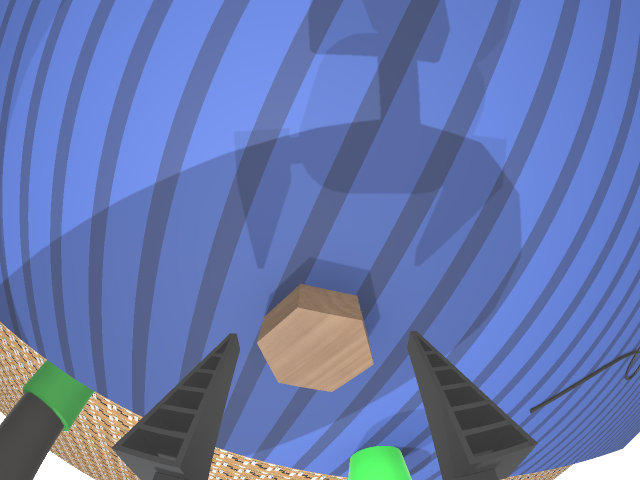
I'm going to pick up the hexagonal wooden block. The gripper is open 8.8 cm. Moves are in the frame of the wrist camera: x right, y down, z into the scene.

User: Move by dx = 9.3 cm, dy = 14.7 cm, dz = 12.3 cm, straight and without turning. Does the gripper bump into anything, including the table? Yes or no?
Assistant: Yes

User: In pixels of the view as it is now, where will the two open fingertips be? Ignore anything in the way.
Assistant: (367, 429) and (445, 420)

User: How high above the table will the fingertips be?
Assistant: -2.2 cm

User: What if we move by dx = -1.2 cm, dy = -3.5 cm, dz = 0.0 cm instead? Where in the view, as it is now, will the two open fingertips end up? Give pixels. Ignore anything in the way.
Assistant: (214, 274) and (389, 272)

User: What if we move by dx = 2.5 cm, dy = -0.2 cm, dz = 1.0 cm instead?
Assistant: (288, 334) and (445, 327)

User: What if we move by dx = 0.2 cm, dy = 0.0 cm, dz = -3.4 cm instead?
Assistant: (222, 368) and (435, 364)
